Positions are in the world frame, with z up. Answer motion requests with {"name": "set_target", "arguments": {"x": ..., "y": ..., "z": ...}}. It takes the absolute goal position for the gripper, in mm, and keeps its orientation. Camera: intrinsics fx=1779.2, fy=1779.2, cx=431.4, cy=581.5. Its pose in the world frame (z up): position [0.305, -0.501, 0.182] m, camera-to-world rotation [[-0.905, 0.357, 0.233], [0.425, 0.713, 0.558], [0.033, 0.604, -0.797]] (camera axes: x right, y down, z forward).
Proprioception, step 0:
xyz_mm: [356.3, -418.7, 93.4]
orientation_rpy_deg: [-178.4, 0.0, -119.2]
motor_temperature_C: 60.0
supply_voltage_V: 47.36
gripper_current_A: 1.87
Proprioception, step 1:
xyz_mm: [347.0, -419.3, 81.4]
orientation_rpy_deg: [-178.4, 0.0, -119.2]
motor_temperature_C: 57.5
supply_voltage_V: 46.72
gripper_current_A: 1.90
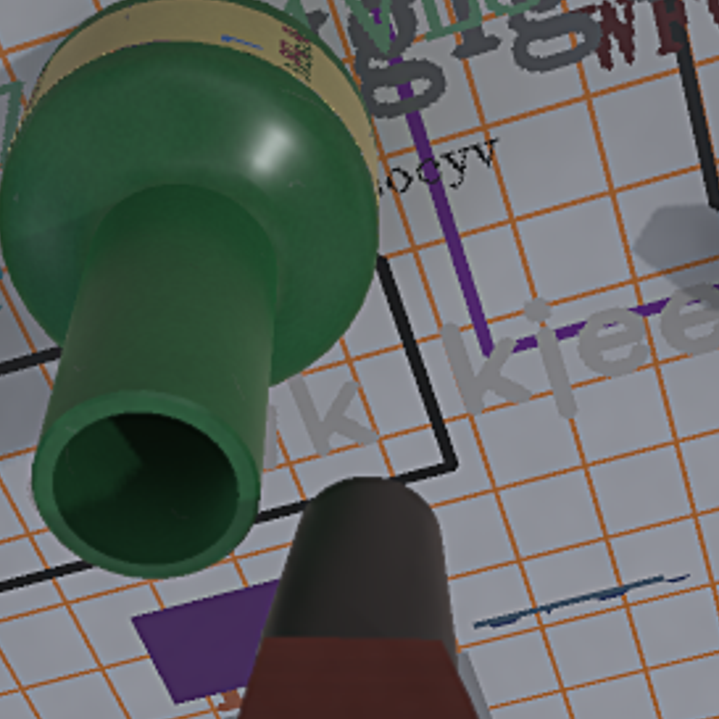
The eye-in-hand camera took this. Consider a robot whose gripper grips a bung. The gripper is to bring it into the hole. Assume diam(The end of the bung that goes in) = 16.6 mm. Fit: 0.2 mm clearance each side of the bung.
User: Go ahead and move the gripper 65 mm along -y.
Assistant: {"name": "set_target", "arguments": {"x": 347.0, "y": -484.3, "z": 81.4}}
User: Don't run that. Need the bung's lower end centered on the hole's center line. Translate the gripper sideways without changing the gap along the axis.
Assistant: {"name": "set_target", "arguments": {"x": 363.2, "y": -432.9, "z": 81.4}}
